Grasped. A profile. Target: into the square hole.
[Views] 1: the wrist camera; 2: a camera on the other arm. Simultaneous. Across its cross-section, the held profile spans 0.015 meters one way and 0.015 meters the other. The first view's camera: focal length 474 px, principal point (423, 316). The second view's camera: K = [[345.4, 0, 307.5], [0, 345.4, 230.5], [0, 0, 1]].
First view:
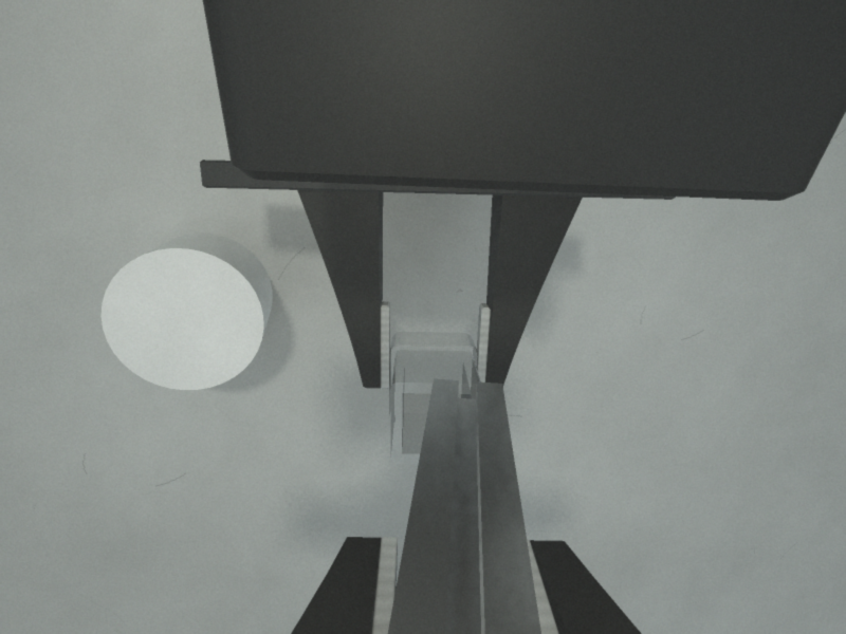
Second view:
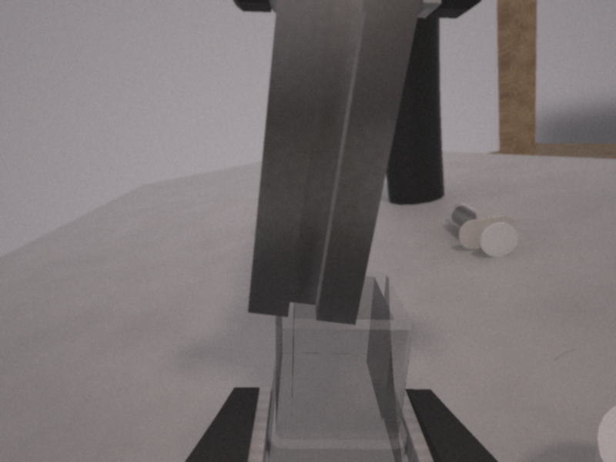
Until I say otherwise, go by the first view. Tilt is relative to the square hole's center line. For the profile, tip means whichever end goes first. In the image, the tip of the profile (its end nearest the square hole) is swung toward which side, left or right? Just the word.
right

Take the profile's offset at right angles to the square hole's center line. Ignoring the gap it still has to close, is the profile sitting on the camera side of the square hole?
Yes

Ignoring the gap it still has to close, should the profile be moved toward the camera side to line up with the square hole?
No

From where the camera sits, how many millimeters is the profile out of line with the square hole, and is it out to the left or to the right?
7.1 mm, to the right
